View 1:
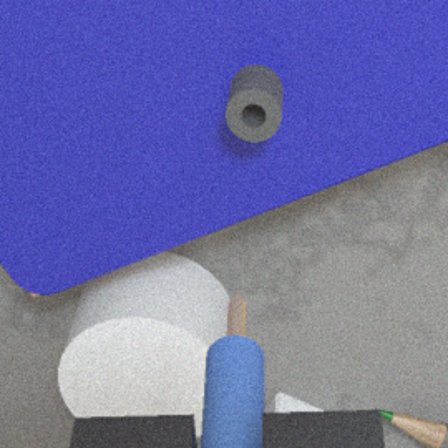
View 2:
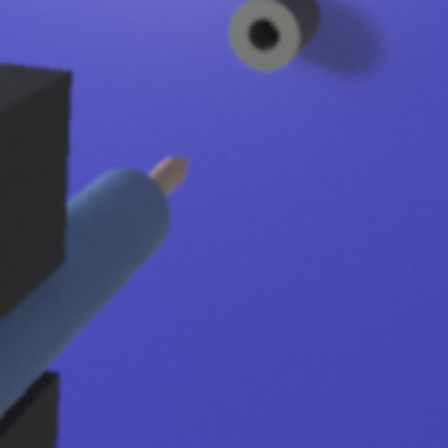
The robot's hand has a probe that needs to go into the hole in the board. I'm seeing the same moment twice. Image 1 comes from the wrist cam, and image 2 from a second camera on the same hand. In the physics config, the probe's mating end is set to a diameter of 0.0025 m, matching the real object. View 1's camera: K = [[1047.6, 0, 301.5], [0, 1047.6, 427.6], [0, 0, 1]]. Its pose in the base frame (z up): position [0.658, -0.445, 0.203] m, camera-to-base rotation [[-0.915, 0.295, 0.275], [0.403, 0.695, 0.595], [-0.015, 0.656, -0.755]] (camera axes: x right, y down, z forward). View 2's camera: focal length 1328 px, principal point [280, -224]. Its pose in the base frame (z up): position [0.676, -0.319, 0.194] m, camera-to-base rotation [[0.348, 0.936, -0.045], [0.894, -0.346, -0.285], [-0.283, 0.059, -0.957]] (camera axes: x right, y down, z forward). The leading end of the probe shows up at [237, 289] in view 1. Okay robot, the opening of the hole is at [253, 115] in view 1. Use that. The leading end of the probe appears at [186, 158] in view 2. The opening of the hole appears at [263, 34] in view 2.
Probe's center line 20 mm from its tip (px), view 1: [234, 381]
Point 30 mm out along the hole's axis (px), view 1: [243, 204]
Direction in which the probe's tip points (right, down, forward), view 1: [-0.03, -0.68, 0.73]
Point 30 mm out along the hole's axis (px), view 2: [179, 104]
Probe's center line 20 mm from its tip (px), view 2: [106, 233]
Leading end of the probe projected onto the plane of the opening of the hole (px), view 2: [308, 42]
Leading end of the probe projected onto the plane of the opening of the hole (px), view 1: [253, 148]
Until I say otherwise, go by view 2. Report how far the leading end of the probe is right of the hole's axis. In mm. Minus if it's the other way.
6
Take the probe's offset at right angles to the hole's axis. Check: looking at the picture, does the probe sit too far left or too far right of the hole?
Too far right
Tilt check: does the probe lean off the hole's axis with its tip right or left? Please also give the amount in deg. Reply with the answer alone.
2 deg left
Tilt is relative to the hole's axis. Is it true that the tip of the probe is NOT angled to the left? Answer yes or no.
no
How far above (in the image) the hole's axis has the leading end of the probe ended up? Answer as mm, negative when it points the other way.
-1
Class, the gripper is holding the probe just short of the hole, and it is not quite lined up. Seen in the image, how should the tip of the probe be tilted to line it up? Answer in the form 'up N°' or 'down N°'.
up 2°
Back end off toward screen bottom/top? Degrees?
Toward screen top, 2°
